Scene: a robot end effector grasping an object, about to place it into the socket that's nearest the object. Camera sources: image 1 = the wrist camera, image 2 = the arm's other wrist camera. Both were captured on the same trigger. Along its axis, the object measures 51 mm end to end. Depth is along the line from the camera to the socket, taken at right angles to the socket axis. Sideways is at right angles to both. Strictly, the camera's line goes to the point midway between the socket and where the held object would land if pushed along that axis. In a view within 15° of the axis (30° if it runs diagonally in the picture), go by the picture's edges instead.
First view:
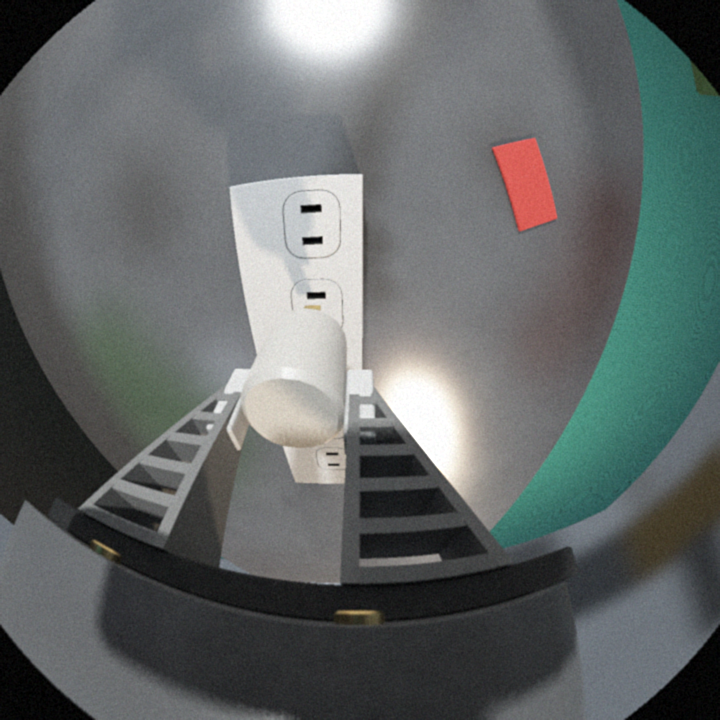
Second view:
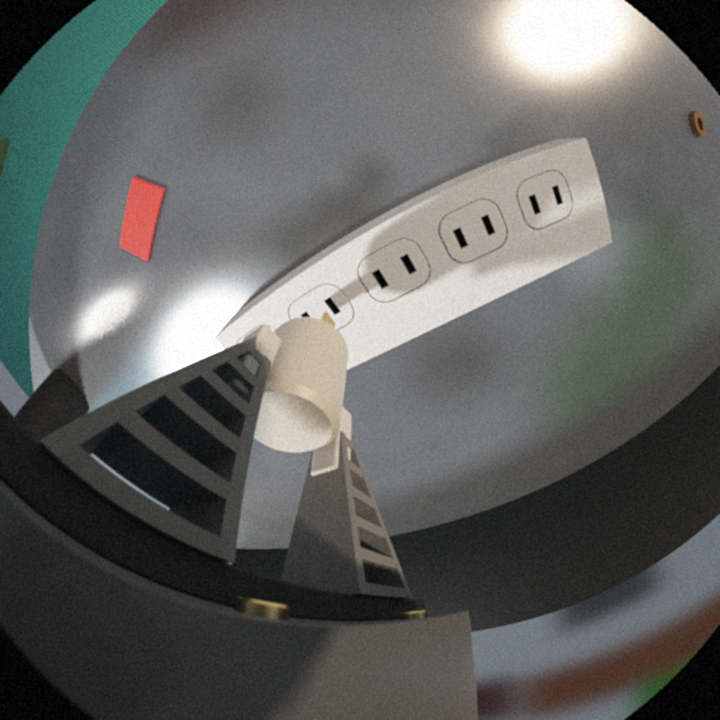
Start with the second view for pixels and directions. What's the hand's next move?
It's lined up and straight, so push it straight in.
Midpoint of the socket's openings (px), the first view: (317, 309)
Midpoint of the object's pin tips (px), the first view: (314, 321)
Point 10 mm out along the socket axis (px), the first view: (314, 319)
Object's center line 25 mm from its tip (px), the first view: (305, 357)
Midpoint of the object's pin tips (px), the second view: (316, 325)
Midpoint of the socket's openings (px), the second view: (320, 313)
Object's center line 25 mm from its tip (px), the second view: (303, 363)
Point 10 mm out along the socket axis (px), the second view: (316, 324)
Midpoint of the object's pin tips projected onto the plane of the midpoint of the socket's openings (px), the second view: (320, 312)
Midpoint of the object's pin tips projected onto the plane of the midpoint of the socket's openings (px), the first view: (317, 309)
